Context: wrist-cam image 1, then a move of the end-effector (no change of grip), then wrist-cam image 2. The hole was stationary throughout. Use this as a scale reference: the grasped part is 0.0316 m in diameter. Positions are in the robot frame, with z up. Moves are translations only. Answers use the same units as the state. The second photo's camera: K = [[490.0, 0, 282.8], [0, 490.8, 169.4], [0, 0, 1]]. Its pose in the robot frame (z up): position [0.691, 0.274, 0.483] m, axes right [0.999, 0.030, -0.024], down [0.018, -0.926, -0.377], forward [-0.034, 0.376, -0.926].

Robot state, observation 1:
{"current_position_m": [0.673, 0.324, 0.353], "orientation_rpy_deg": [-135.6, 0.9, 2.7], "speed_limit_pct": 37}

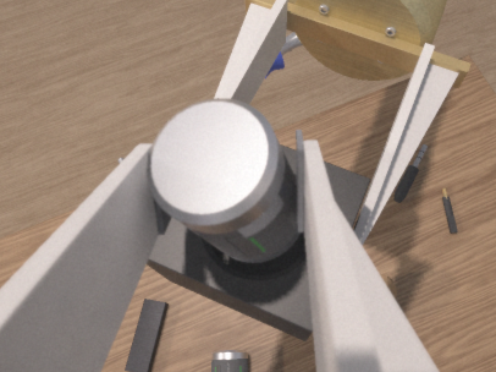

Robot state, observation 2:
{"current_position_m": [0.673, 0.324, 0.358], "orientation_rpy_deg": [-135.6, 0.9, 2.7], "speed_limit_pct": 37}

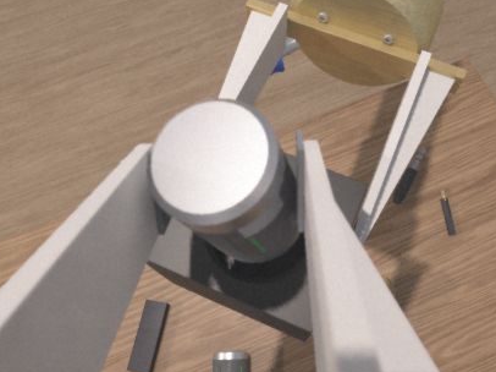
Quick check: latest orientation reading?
[-135.6, 0.9, 2.7]
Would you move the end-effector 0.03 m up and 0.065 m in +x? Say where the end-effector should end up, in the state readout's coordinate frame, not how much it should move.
[0.738, 0.324, 0.388]
